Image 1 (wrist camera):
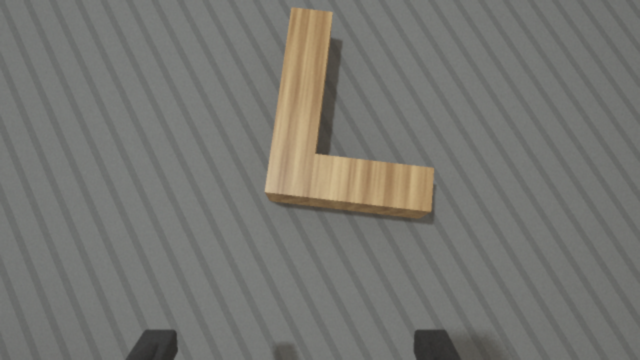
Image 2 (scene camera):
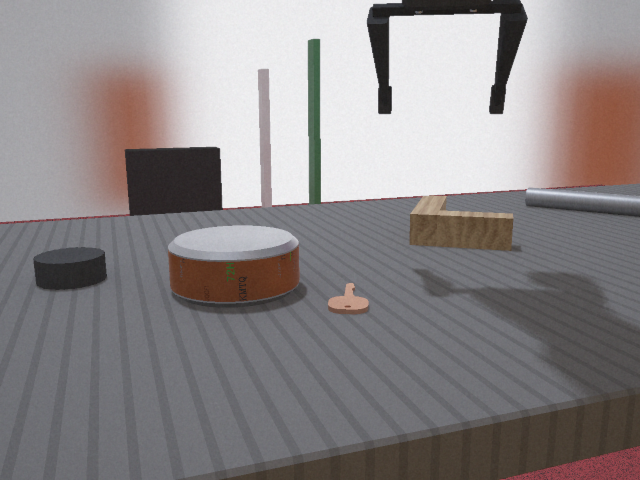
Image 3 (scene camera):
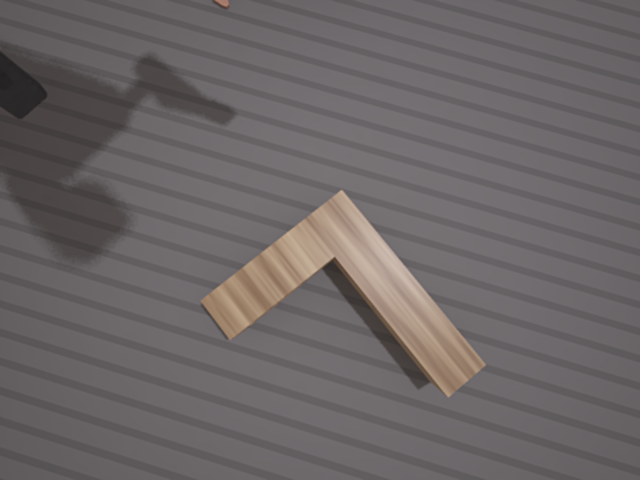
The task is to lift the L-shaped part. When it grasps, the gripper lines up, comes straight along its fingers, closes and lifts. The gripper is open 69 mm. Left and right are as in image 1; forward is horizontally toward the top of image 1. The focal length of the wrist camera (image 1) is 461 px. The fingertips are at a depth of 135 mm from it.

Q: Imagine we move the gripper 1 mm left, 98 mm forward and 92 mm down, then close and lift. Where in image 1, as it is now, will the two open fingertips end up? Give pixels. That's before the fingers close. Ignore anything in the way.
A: (236, 124) and (365, 125)

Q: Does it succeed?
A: Yes

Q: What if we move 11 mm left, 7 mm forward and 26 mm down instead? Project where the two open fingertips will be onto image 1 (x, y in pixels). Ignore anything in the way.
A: (169, 311) and (366, 311)

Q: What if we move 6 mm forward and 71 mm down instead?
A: (224, 305) and (378, 305)
